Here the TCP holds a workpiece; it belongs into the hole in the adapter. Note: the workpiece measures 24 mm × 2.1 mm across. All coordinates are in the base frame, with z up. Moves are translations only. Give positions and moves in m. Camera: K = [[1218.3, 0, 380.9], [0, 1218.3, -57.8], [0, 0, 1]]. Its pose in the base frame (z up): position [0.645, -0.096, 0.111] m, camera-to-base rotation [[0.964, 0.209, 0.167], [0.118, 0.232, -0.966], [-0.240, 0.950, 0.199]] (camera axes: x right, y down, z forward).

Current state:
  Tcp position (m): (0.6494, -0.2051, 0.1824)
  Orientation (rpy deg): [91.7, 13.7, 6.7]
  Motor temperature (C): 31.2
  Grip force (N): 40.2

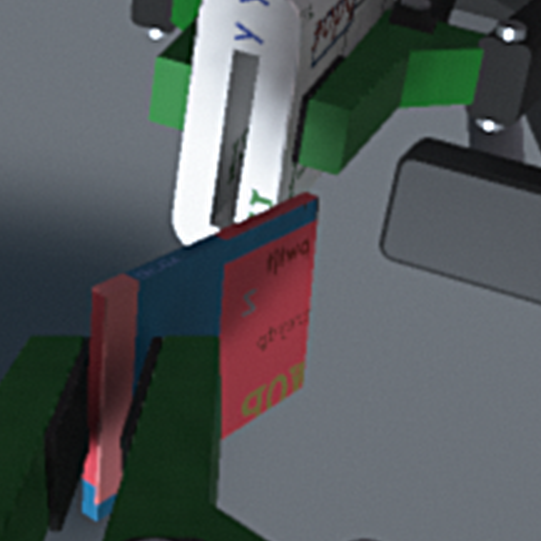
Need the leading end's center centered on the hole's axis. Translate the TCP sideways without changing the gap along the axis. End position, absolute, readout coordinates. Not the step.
(0.6340, -0.2100, 0.1753)

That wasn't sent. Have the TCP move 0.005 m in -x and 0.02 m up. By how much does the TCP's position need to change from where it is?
(-0.0050, 0.0000, 0.0200)
